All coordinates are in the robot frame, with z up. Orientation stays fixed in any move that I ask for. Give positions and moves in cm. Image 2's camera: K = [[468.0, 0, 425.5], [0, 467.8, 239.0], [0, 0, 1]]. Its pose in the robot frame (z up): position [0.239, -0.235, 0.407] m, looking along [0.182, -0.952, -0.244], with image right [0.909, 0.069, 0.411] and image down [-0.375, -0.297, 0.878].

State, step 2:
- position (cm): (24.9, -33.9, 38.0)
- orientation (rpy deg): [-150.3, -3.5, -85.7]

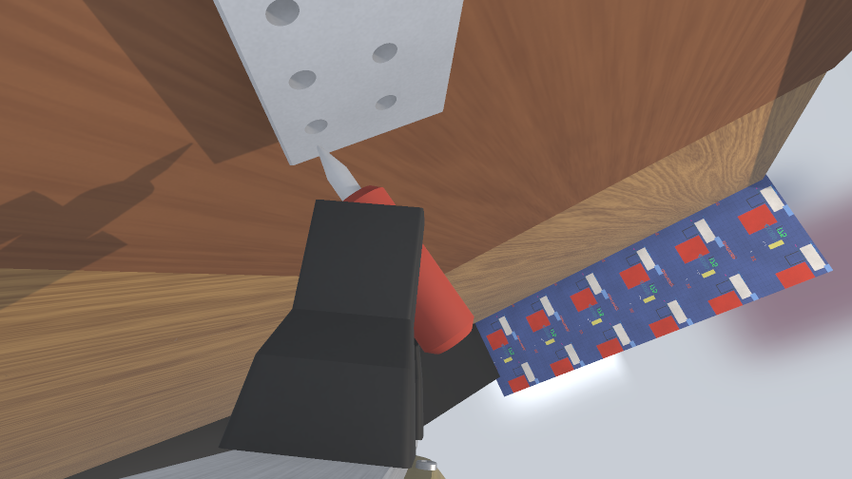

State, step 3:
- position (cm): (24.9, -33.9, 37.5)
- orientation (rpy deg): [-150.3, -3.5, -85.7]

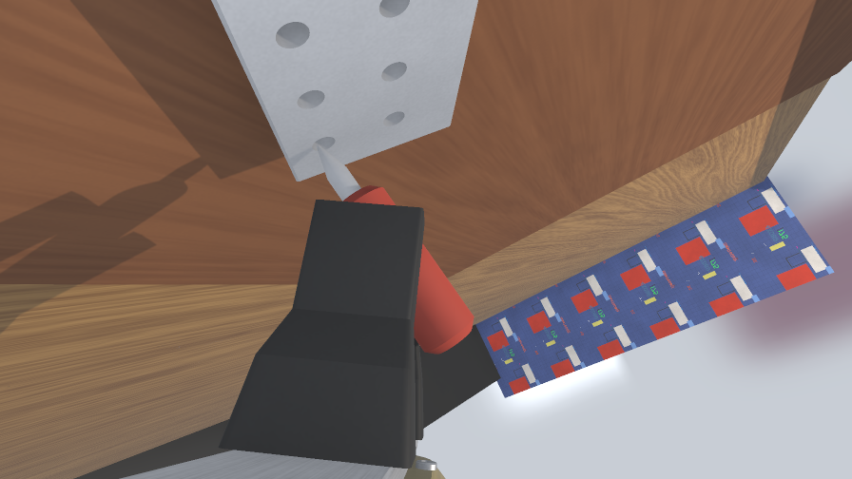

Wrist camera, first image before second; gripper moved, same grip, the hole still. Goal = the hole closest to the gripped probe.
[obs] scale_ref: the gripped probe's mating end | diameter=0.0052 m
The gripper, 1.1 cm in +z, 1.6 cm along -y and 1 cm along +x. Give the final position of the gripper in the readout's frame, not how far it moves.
(25.9, -35.5, 38.6)
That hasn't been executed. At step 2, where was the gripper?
(24.9, -33.9, 38.0)
